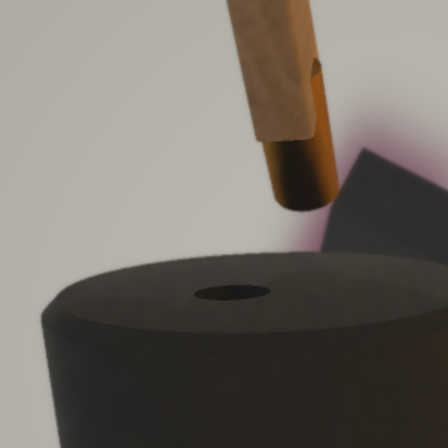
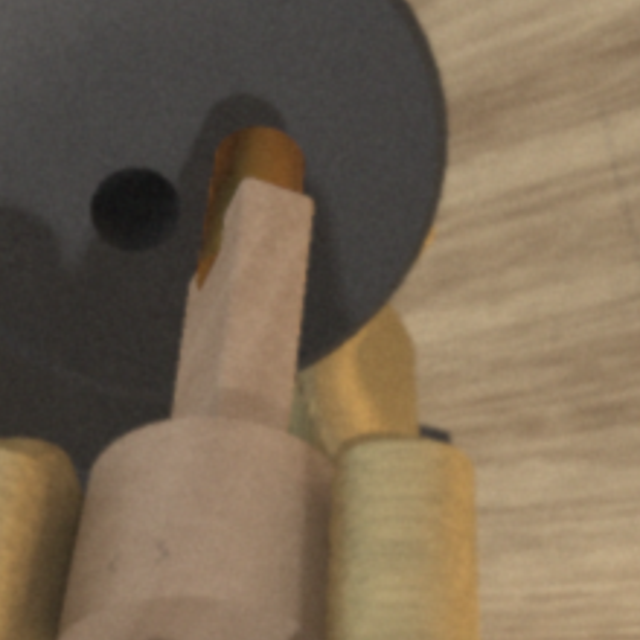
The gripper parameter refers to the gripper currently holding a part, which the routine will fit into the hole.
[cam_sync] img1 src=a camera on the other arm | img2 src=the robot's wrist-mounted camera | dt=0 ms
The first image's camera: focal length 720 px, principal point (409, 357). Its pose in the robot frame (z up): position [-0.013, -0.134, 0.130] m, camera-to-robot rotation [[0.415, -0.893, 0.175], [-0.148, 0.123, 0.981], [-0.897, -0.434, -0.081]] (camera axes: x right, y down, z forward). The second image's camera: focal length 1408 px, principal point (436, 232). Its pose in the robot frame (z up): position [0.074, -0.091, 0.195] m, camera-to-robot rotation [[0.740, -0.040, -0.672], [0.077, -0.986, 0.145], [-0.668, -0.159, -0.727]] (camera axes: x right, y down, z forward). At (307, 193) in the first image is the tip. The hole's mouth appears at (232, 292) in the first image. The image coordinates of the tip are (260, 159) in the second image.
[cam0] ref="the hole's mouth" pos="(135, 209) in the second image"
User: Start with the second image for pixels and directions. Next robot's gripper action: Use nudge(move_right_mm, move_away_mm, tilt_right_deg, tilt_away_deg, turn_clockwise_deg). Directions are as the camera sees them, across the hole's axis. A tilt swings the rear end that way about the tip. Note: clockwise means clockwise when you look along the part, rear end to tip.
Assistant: nudge(-8.6, 2.0, 21, -21, 0)

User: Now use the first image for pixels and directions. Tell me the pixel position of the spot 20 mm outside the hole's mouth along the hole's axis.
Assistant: (212, 13)

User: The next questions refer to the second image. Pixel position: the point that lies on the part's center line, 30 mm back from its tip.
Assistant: (208, 574)

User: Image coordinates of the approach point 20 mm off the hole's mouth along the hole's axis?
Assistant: (163, 314)

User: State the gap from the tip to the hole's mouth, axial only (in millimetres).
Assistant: 7.1 mm

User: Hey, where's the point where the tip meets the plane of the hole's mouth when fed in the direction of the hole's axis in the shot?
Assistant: (244, 133)

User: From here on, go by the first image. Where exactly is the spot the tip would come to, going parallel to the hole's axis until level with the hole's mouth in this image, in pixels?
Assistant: (310, 275)
